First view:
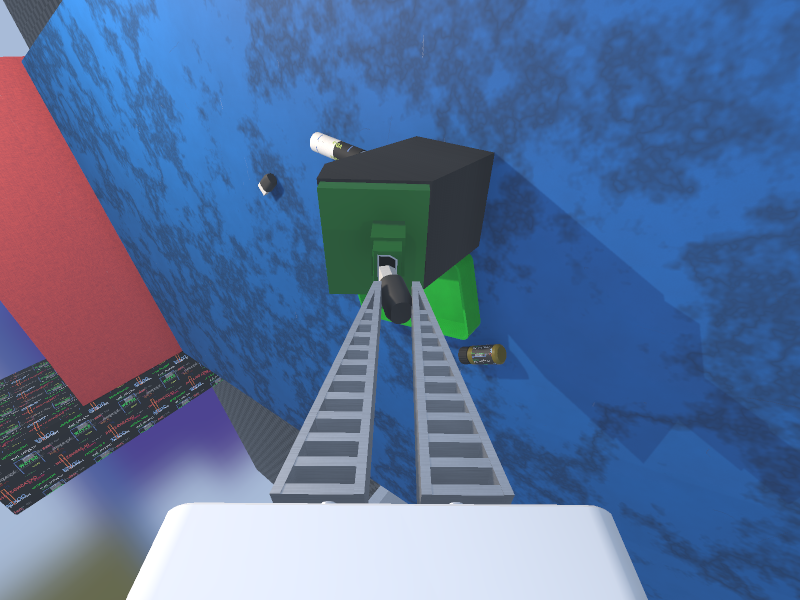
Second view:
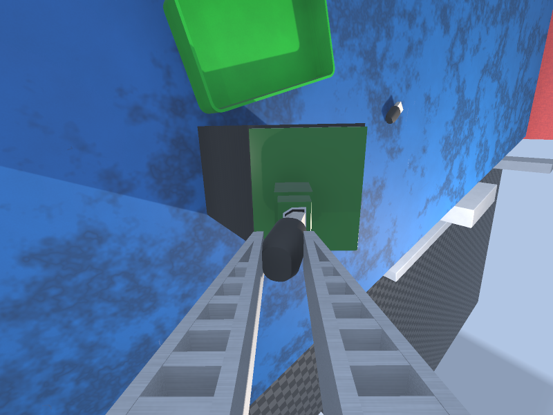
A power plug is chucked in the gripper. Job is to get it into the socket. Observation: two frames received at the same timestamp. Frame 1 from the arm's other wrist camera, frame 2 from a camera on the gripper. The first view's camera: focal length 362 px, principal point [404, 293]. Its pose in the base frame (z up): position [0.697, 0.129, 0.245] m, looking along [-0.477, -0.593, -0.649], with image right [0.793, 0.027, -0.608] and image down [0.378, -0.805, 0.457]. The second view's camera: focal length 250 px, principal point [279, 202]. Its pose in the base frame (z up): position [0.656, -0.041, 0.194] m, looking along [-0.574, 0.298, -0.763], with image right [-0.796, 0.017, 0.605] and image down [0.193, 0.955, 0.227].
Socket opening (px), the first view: [387, 268]
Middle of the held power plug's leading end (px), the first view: [386, 277]
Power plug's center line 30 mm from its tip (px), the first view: [398, 307]
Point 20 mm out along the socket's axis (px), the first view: [386, 287]
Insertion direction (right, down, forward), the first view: [-0.01, -0.59, 0.81]
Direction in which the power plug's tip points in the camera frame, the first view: [-0.25, -0.57, 0.78]
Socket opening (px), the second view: [294, 224]
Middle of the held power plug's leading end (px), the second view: [295, 227]
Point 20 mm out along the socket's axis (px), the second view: [296, 241]
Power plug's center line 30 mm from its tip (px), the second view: [280, 257]
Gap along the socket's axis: 7 mm
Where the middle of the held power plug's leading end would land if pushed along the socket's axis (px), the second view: [294, 221]
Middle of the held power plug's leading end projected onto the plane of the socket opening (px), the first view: [387, 270]

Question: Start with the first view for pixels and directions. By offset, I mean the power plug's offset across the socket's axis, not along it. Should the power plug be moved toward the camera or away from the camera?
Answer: toward the camera

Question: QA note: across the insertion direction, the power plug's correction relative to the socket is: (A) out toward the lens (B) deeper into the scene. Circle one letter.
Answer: A

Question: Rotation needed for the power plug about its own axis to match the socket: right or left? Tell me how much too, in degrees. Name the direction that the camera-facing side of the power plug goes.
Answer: 0.0°

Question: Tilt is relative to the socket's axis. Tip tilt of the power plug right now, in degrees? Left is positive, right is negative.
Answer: +14.2°

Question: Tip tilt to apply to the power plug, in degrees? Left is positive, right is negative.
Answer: -14.2°

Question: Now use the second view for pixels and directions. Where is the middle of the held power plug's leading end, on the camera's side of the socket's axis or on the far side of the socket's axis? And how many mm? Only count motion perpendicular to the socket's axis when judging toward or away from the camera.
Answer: Camera's side, 2 mm

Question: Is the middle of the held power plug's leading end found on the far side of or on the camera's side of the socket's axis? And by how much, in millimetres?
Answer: Camera's side, 2 mm
